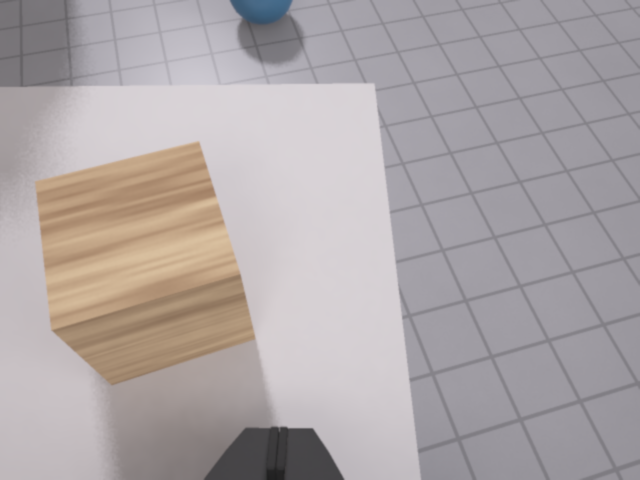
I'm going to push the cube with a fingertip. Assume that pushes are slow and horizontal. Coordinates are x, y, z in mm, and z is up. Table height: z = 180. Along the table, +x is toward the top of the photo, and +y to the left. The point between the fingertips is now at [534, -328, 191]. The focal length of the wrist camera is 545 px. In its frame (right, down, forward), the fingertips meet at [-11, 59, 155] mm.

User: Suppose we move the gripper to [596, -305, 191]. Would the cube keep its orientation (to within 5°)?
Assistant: No.

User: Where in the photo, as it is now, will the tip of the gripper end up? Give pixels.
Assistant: [219, 257]

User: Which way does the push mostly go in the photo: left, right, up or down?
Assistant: up
